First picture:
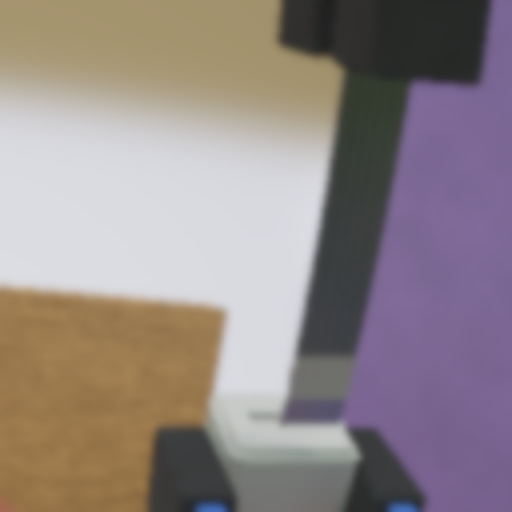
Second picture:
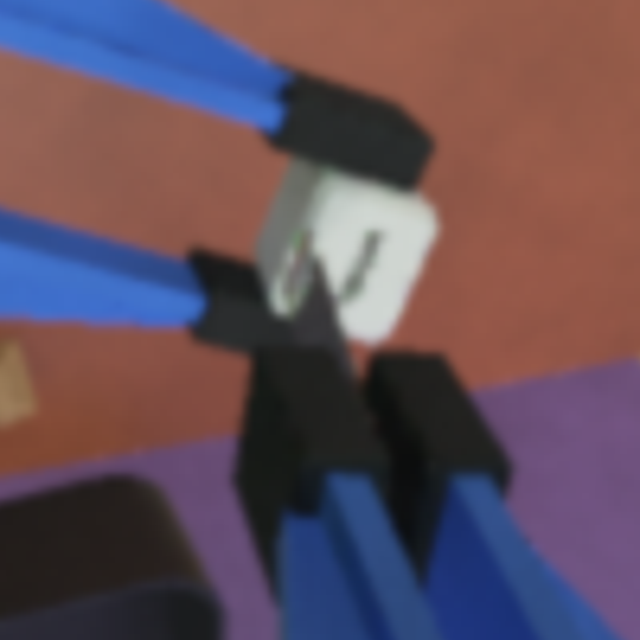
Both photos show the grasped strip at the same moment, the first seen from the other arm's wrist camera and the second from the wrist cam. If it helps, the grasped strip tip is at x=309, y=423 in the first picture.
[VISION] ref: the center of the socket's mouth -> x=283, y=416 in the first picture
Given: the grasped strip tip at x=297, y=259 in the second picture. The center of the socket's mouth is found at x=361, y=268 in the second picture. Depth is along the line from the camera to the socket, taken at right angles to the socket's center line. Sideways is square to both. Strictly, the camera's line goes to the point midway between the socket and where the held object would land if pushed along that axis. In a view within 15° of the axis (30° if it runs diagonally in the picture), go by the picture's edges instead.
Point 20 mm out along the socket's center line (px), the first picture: x=309, y=276
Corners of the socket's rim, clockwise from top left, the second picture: x=368, y=230, x=385, y=236, x=354, y=305, x=338, y=299
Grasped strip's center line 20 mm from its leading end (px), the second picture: x=316, y=324
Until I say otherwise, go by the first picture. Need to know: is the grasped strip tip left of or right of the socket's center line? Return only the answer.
Right
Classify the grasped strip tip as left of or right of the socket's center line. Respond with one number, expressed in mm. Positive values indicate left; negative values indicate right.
-3.5
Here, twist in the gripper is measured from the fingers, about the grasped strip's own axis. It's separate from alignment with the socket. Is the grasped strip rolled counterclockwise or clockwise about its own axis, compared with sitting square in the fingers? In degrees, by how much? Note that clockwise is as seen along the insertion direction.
Clockwise, 14°
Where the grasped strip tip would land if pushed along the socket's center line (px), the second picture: x=290, y=244
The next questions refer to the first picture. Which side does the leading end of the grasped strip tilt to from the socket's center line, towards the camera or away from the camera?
Away
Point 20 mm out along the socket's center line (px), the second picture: x=399, y=340
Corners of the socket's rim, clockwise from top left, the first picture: x=249, y=411, x=313, y=412, x=318, y=421, x=252, y=420
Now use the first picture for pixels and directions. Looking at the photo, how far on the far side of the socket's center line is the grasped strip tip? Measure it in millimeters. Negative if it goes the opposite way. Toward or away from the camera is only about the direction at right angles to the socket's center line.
-8.5
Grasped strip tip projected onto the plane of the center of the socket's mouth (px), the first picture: x=302, y=455
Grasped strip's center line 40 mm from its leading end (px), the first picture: x=371, y=112
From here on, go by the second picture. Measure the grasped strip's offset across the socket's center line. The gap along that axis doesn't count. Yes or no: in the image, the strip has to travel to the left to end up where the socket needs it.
No
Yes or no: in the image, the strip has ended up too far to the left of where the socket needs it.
Yes
